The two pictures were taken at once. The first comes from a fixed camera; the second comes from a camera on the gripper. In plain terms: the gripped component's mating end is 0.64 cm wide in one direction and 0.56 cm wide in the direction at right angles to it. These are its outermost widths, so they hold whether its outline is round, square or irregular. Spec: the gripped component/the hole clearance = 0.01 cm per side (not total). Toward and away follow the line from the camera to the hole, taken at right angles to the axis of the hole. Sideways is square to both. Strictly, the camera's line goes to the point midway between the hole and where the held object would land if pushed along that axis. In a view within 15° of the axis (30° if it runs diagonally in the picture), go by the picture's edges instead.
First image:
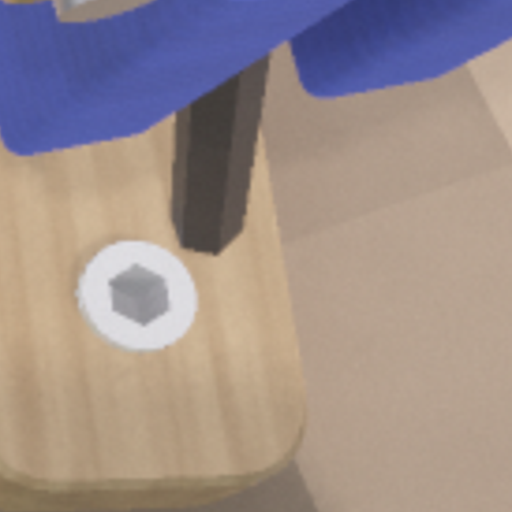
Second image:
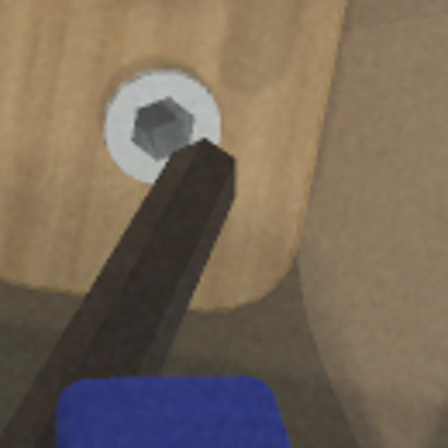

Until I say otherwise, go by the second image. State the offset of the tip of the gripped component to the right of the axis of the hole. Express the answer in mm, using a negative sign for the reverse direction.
1.9
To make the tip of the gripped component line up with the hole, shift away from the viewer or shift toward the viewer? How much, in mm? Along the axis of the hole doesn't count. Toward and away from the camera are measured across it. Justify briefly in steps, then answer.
The second image: leading end at (205, 172), hole at (163, 129)
The first image: leading end at (206, 225), hole at (139, 294)
Let g be the gap along the axis, d the offset away from the second image's camera, and s the offset to the right in the second image
s ≈ 1.9 mm
In the second image it looks 4.7 mm out along the axis: 0.4 g + 0.92 d - 0.01 s = 4.7
In the first image it looks 8.6 mm out along the axis: 0.46 g - 0.01 d + 0.89 s = 8.6
Solving: g = 15.0 mm, d = -1.4 mm
Final answer: away, 1.4 mm
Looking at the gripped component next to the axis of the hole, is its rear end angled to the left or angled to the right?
left
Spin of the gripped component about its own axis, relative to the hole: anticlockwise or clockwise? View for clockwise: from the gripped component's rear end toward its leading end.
anticlockwise
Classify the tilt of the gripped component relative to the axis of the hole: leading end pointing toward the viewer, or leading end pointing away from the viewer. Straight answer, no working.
away
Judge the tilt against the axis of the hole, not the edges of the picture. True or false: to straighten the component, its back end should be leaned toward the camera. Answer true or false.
false
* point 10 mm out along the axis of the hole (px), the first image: (179, 264)
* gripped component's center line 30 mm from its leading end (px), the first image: (217, 112)
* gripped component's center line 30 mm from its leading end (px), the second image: (132, 312)
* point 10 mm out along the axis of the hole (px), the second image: (181, 170)
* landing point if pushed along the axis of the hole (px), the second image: (174, 108)
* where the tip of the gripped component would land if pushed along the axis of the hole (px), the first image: (143, 273)
